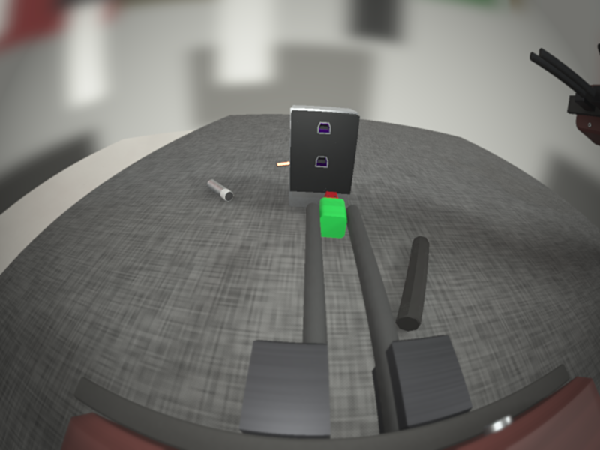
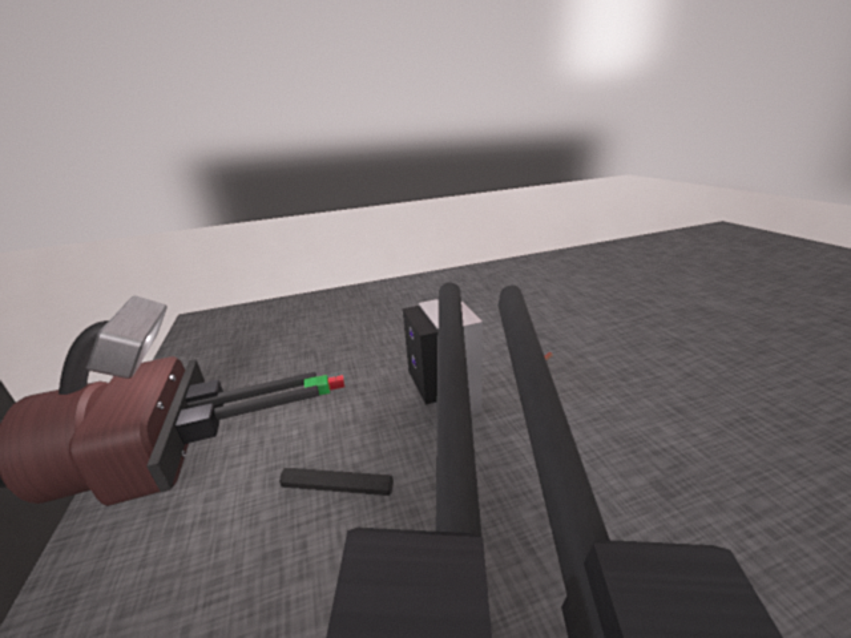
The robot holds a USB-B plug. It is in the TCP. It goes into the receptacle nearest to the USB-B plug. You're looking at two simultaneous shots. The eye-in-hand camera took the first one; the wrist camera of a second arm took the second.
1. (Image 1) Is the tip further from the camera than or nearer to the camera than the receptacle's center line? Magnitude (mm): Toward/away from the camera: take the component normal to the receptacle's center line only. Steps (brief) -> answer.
Image 1: tip at (330, 197), receptacle at (321, 161)
Image 2: tip at (343, 380), receptacle at (414, 361)
Let g be the gap along the axis, d the offset away from image 1's camera, and s the offset to the right in image 1
s ≈ 1.6 mm
In image 1 it looks 20.6 mm out along the axis: 0.31 g + 0.95 d - 0.01 s = 20.6
In image 2 it looks 58.5 mm out along the axis: 0.98 g + 0.07 d - 0.19 s = 58.5
Solving: g = 59.8 mm, d = 2.2 mm
So: 2.2 mm further
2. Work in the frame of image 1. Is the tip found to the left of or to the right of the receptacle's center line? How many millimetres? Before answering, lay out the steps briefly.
Tip at (330, 197), receptacle at (321, 161)
Gap along the axis ≈ 59.8 mm
Pushed straight in, it lands at (324, 164)
Its miss has a component of 2.1 px to the right
Scale that way ≈ 1.27 px/mm
Offset = 2.1 / 1.27 = 1.7 mm
So: 1.7 mm right
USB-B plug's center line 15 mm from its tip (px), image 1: (331, 210)
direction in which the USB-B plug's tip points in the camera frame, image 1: [0.08, -0.55, 0.83]
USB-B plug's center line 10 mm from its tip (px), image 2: (331, 383)
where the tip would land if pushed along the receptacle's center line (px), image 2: (414, 364)
